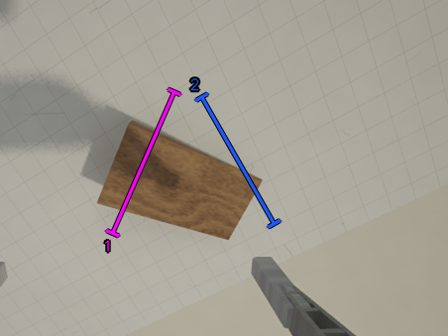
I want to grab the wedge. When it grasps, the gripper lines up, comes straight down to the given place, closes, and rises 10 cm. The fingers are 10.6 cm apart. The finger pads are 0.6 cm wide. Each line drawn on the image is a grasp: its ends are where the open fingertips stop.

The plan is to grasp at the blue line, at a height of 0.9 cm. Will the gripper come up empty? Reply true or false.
true
